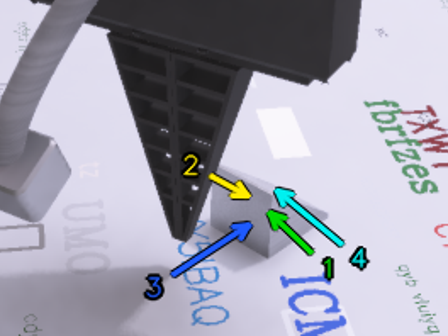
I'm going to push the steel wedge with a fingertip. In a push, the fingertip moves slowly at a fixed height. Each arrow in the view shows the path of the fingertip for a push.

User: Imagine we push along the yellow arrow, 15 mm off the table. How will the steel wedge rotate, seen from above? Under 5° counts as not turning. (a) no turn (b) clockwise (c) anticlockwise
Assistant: a
